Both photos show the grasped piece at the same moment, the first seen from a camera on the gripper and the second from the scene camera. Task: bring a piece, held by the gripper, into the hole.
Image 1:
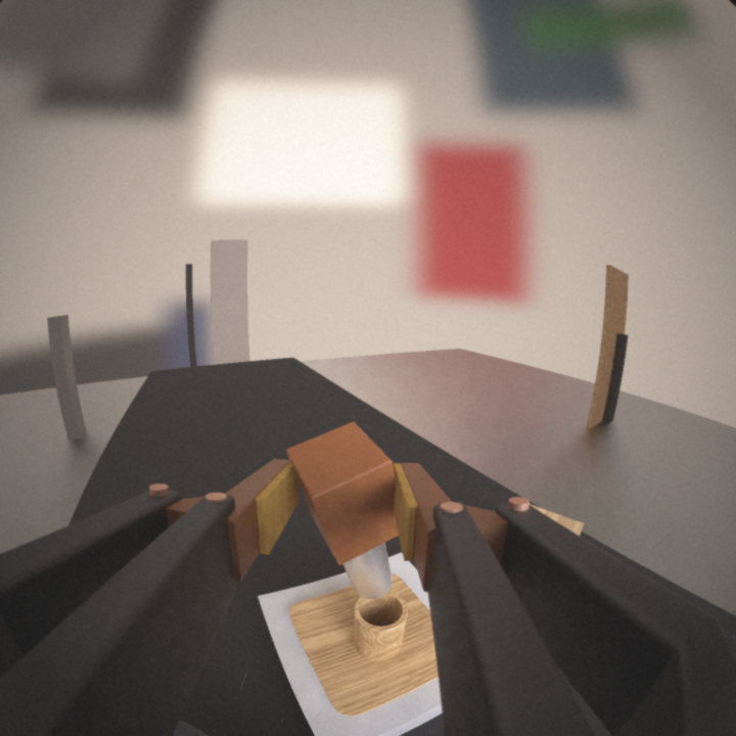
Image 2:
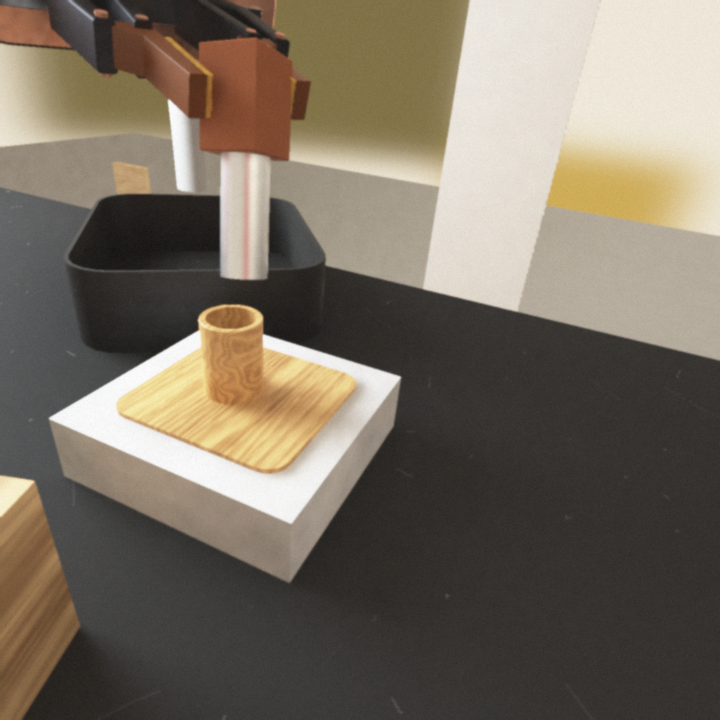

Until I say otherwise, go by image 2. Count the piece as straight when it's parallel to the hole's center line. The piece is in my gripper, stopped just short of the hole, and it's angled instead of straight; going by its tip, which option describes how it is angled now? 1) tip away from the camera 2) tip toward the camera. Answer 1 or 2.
2

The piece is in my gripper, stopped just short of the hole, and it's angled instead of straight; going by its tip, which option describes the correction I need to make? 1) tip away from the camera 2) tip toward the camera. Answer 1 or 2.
1

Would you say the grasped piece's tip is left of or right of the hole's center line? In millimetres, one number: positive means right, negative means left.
6.1

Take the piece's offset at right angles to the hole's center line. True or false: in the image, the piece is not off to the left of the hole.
True

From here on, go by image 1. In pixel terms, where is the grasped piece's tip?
(372, 581)

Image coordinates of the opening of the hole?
(381, 609)

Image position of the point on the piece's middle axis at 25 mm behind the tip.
(364, 557)

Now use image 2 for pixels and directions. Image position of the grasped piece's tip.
(244, 277)

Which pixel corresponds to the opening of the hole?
(231, 317)

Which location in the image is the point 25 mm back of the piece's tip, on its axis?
(245, 216)

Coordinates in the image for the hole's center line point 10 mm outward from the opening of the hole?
(230, 296)

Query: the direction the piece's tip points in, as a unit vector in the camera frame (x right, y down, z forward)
[-0.07, 0.97, 0.24]

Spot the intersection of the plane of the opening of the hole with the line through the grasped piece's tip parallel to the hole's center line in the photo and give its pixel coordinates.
(245, 318)

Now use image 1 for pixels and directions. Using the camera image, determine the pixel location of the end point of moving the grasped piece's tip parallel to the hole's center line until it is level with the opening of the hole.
(371, 604)
